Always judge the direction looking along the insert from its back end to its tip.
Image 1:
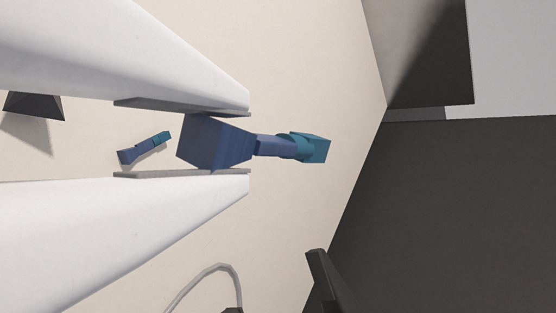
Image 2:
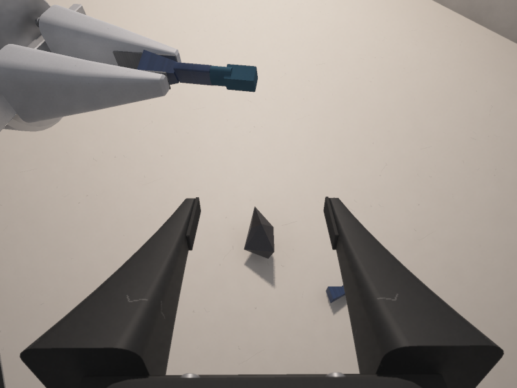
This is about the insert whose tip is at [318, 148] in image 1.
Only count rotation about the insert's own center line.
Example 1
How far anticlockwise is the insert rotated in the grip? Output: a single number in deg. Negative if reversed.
-17.7
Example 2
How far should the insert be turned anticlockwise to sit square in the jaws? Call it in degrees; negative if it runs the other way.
17.7
